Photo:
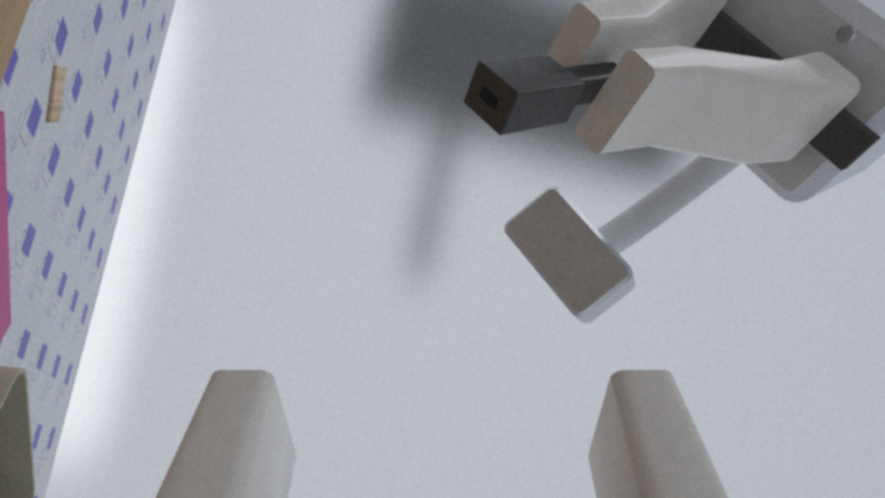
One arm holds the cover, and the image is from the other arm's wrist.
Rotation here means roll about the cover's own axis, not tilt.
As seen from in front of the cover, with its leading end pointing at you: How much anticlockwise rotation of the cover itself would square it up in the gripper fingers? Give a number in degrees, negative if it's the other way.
-6
